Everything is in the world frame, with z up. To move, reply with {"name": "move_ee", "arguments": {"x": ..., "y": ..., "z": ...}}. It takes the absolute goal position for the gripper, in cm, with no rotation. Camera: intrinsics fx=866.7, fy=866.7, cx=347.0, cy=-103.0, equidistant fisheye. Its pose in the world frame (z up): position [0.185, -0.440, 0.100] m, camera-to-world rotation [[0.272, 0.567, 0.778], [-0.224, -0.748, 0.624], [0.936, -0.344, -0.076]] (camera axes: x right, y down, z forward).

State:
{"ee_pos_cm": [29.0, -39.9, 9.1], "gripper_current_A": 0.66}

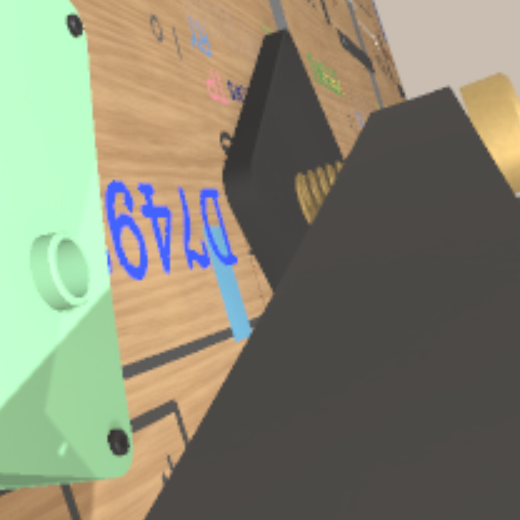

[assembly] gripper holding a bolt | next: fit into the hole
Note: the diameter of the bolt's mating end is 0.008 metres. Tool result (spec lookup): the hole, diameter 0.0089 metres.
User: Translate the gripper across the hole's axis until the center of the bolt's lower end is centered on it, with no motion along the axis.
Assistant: {"name": "move_ee", "arguments": {"x": 29.3, "y": -39.8, "z": 9.1}}
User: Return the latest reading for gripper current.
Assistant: 0.66 A
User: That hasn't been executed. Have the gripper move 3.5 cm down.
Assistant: {"name": "move_ee", "arguments": {"x": 29.0, "y": -39.9, "z": 5.6}}
